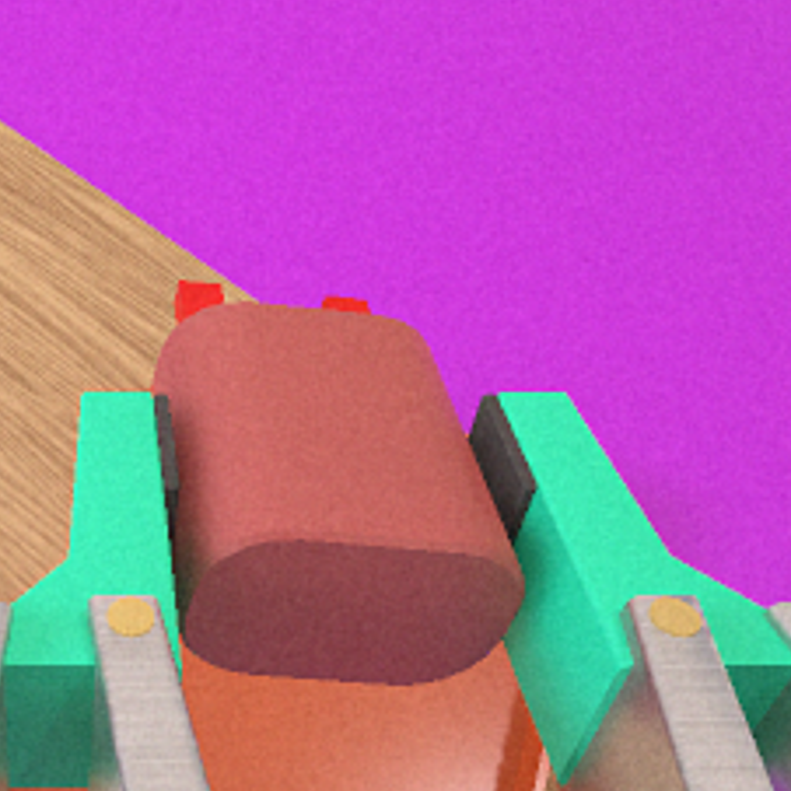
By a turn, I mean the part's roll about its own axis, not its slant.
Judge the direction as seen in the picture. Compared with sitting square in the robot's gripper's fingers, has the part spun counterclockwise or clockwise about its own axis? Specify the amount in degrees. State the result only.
7° clockwise
